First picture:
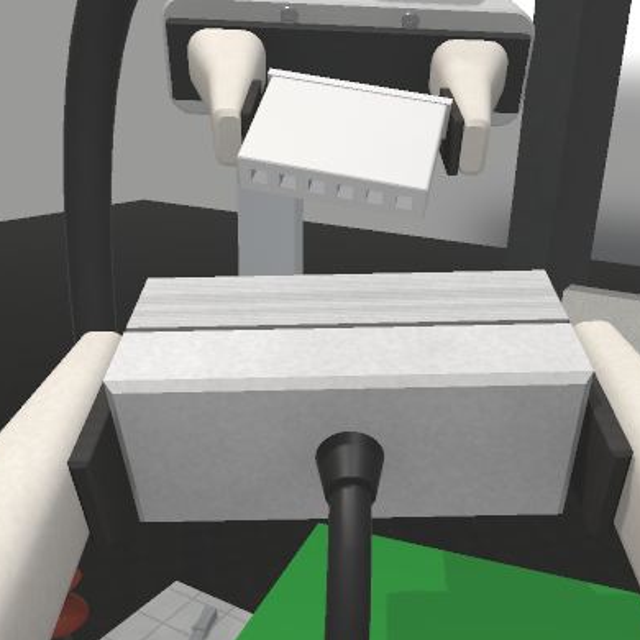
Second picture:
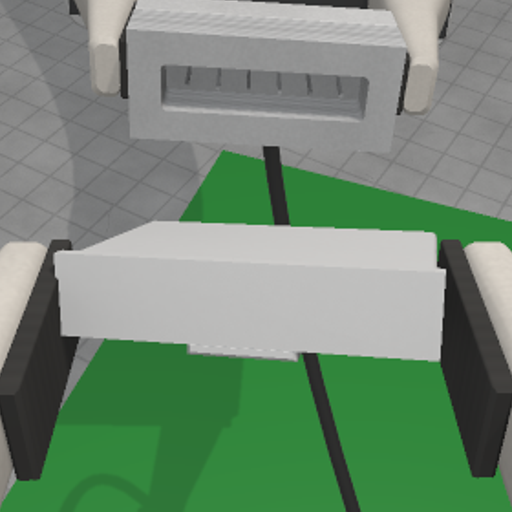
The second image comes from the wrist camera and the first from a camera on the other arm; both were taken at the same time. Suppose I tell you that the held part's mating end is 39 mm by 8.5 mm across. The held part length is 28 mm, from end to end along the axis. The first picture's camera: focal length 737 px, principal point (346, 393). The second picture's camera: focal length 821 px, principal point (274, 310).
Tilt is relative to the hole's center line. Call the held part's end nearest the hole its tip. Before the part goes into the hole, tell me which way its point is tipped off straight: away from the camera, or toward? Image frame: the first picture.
Away
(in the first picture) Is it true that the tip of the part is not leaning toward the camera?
Yes
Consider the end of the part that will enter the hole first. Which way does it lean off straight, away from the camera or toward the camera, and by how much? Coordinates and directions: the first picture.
Away from the camera, 22°
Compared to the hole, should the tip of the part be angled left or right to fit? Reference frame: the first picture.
Right.
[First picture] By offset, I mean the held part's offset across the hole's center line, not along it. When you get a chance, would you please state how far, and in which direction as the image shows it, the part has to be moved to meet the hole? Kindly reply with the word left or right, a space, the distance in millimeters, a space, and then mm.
right 2.8 mm
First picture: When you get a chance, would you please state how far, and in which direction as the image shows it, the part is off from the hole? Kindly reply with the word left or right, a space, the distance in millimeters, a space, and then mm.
left 2.8 mm
